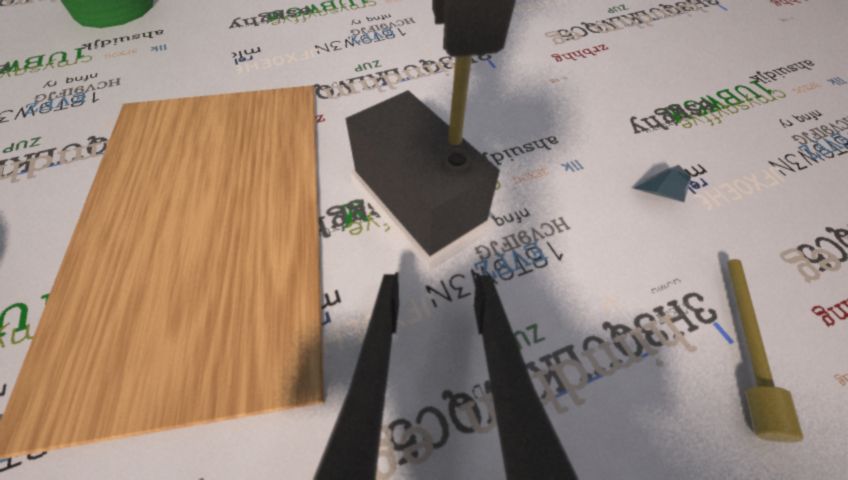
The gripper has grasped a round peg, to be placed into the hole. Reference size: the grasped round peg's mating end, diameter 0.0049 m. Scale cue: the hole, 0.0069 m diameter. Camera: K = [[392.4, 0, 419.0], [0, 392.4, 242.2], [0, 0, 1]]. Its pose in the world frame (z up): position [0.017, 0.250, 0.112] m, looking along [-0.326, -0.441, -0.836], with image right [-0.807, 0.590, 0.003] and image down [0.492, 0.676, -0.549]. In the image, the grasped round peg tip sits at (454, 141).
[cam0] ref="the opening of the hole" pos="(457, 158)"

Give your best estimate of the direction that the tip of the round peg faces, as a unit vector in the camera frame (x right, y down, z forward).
[0.00, 0.55, 0.84]
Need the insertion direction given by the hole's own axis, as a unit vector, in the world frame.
[0.00, 0.00, -1.00]
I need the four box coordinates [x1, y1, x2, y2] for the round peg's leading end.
[449, 137, 460, 145]
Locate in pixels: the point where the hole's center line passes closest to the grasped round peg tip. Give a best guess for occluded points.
(458, 145)
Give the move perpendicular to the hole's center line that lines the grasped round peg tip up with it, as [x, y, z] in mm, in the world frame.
[0.1, 2.2, 0.0]
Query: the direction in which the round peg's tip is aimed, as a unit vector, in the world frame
[0.00, 0.00, -1.00]
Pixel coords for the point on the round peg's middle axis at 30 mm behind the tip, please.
(462, 65)
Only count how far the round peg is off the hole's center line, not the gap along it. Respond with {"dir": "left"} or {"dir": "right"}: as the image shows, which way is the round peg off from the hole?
{"dir": "left"}
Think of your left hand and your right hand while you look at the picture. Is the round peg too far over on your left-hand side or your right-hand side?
It's too far over on the left-hand side.
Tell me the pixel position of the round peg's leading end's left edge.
(449, 140)
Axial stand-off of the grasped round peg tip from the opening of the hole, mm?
6.8 mm
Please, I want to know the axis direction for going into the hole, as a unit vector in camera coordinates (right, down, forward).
[0.00, 0.55, 0.84]
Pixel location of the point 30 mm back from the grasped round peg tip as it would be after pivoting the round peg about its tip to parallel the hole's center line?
(462, 65)
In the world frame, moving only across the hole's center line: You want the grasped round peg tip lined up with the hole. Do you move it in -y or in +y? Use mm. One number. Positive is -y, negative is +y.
-2.2
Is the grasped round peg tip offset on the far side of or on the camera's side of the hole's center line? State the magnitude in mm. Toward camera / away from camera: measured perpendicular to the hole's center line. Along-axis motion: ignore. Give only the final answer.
far side, 1.7 mm
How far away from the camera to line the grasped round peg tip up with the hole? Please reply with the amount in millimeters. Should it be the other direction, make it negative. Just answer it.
-1.7
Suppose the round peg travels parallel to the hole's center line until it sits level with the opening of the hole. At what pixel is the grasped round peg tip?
(453, 155)
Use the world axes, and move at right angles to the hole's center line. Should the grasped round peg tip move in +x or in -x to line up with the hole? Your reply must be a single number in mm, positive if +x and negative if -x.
0.1
